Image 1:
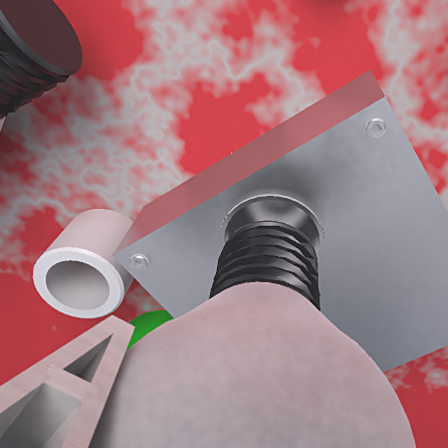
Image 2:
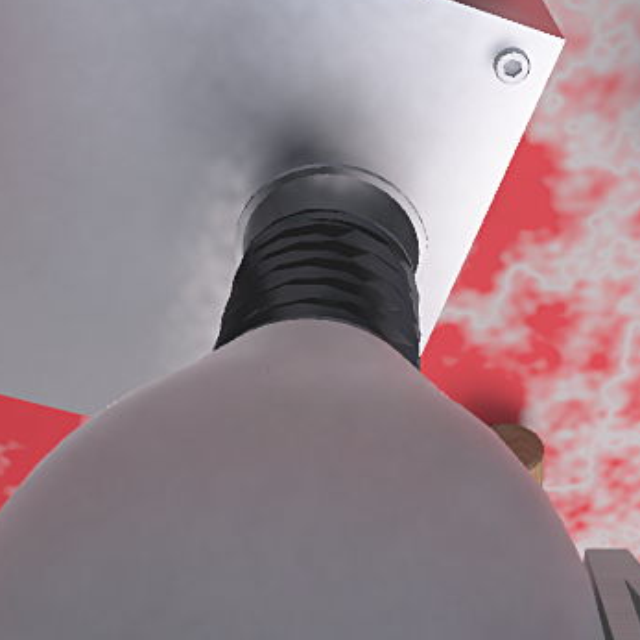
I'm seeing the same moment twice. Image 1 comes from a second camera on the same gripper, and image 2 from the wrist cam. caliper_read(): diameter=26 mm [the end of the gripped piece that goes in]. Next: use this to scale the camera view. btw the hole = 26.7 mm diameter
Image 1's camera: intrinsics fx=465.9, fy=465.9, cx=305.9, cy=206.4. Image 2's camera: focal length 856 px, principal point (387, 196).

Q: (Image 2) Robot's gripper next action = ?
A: It's lined up and straight, so push it straight in.
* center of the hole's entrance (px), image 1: (272, 242)
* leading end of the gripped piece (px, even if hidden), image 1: (269, 260)
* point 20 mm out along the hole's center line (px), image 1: (267, 287)
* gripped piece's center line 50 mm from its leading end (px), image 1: (249, 432)
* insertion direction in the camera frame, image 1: [0.00, -0.48, 0.88]
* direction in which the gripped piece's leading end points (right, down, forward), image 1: [0.00, -0.48, 0.88]
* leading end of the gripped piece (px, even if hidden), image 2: (327, 283)
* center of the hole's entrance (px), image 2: (330, 253)
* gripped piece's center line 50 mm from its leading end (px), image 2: (291, 595)
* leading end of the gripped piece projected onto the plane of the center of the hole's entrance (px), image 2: (331, 252)
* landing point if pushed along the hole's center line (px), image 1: (271, 242)
